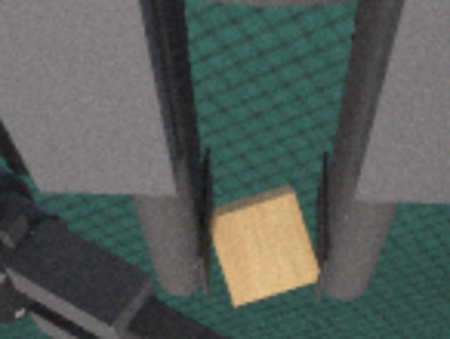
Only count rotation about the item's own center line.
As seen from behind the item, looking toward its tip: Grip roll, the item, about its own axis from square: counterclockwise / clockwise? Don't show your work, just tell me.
Counterclockwise
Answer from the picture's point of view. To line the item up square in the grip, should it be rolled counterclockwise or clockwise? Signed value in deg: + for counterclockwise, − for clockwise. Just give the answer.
-19
